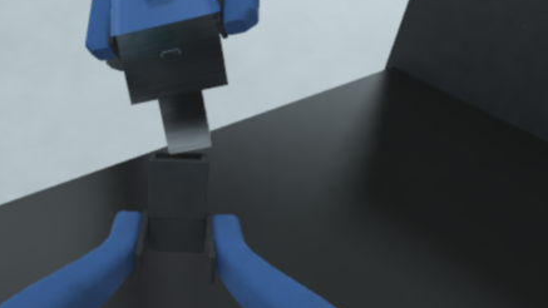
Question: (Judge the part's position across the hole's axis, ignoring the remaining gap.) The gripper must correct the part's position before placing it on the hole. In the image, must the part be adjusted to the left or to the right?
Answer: To the left
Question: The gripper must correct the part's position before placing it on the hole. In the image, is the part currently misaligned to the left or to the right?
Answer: To the right
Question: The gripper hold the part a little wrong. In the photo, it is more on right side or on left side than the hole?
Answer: Right side
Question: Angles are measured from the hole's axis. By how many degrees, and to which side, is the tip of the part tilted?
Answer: 13° to the right
